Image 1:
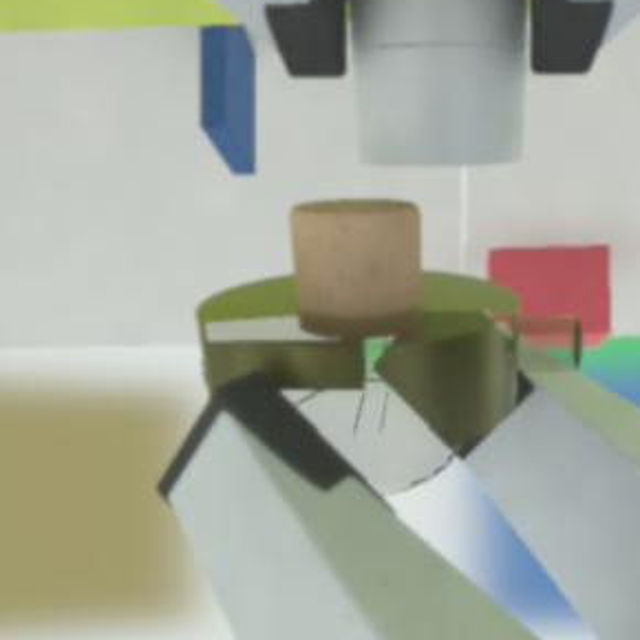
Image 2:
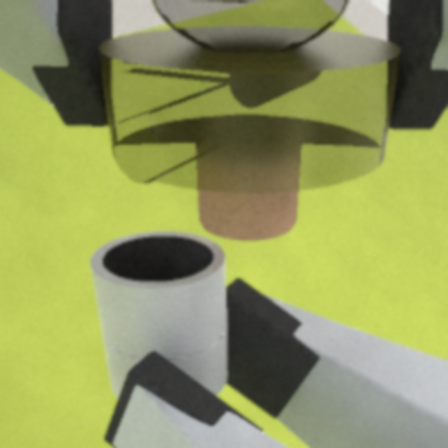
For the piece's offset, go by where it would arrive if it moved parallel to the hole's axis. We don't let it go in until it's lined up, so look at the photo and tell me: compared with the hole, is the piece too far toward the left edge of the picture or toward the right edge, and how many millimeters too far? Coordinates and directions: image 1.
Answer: Toward the left edge, 11.5 mm
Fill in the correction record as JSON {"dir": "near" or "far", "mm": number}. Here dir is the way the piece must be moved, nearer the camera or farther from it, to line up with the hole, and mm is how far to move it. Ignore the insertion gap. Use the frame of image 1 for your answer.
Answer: {"dir": "far", "mm": 11.1}
